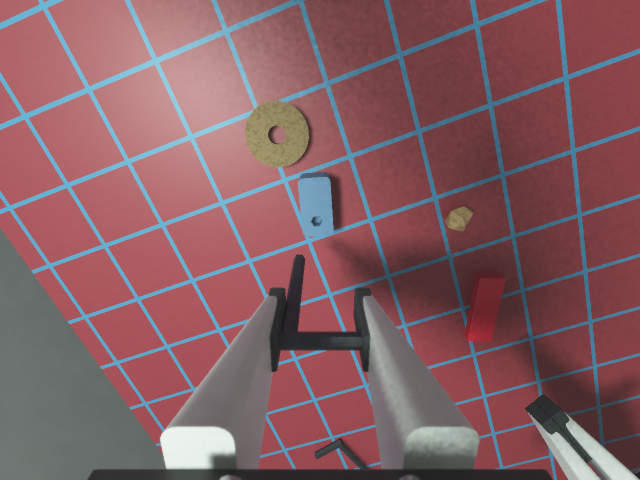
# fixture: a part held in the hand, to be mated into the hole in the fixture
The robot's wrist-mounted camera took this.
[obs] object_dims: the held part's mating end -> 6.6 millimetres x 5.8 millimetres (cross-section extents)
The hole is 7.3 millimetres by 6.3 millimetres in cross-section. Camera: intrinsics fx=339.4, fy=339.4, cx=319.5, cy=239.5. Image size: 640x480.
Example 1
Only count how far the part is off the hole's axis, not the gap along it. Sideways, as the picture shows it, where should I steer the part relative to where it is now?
Further right
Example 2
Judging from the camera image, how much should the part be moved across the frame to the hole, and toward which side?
8.8 mm toward the right
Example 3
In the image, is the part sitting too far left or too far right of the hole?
Left
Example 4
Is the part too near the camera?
No
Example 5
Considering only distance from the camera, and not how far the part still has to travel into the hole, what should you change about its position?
Move it closer to the camera
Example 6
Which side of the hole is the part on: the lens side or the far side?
the far side
